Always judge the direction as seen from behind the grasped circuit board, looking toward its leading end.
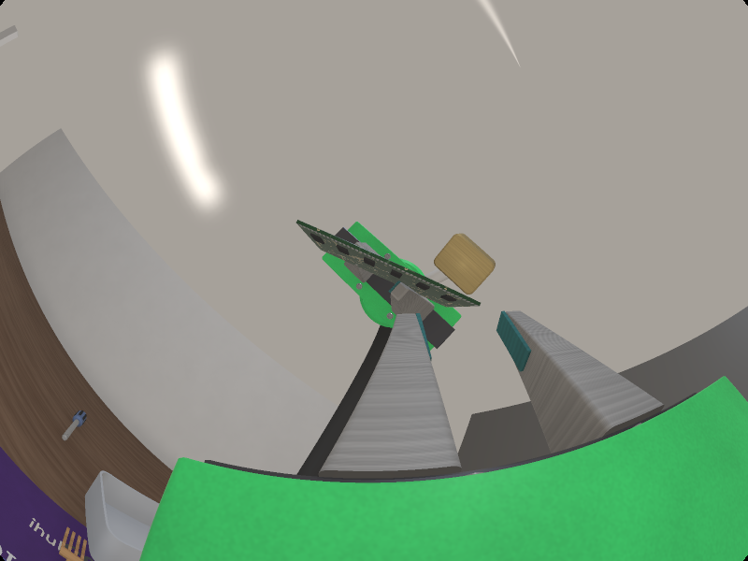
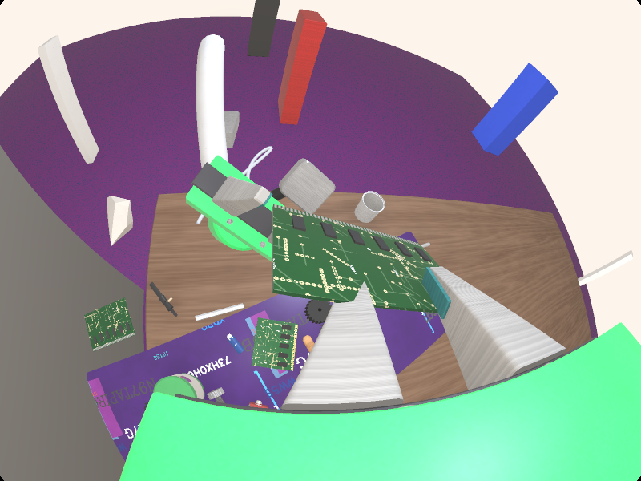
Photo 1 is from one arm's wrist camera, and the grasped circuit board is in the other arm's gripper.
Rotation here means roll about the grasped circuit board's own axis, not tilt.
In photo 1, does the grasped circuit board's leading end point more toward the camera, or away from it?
Toward
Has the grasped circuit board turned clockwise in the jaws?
Yes
